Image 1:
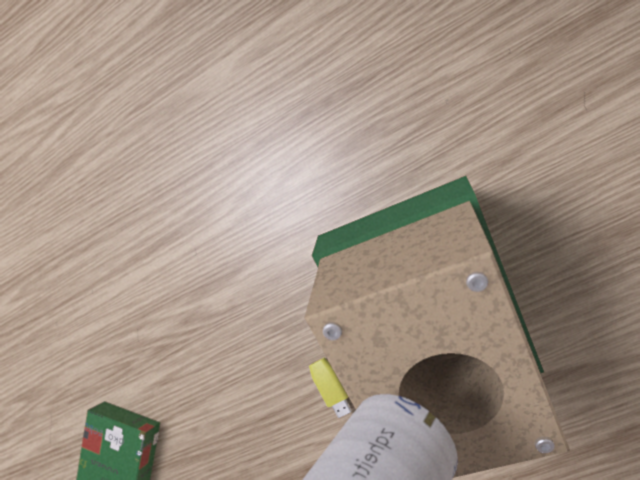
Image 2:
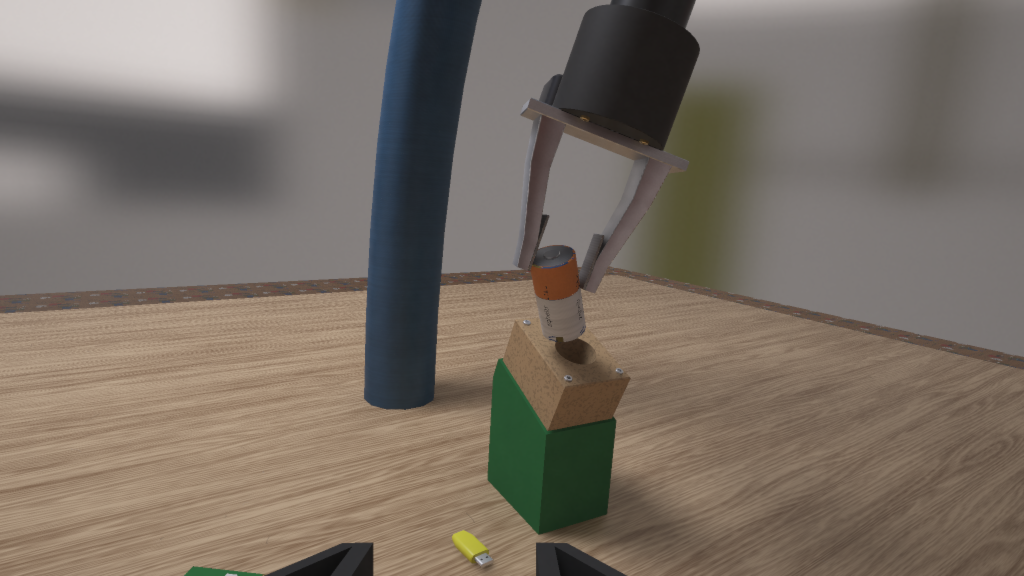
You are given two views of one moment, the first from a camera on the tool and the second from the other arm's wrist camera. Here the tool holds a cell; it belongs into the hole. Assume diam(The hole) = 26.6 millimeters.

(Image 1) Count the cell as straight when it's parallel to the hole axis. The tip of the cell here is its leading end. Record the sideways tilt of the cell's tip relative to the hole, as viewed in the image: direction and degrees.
Right, 24°
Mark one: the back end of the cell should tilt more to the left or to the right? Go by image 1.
right
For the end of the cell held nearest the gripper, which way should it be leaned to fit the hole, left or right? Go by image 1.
right
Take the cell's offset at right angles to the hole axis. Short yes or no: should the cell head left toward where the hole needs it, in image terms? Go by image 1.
No
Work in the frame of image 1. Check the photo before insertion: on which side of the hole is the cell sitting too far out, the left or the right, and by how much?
The left, 12 mm
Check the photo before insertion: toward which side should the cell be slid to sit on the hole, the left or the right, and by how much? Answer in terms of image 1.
The right, 12 mm
